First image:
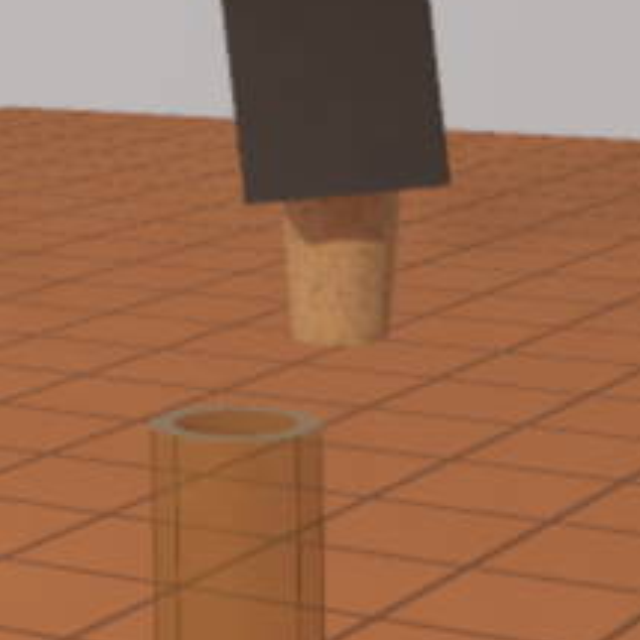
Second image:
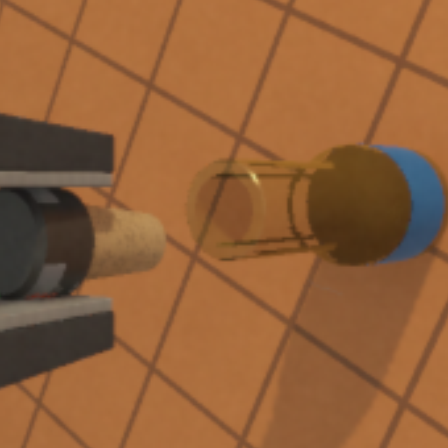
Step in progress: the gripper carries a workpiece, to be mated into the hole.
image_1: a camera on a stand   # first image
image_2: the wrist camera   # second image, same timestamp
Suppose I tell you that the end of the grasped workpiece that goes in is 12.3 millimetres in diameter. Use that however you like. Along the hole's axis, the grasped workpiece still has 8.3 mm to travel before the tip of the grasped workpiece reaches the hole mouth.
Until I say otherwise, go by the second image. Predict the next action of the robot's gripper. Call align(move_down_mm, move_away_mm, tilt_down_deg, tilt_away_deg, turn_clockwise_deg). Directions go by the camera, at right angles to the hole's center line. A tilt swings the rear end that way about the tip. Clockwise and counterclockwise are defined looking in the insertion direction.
align(-4.8, -11.1, 3, -1, 0)
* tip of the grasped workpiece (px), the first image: (340, 334)
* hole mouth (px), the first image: (236, 422)
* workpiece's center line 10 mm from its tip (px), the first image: (340, 240)
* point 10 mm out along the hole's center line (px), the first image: (234, 327)
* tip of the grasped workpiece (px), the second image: (144, 242)
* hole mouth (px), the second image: (223, 209)
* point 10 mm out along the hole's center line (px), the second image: (185, 211)
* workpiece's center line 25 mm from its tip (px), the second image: (27, 242)
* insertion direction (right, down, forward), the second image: [0.57, 0.00, 0.82]
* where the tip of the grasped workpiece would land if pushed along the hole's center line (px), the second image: (176, 239)
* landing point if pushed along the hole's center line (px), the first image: (341, 412)
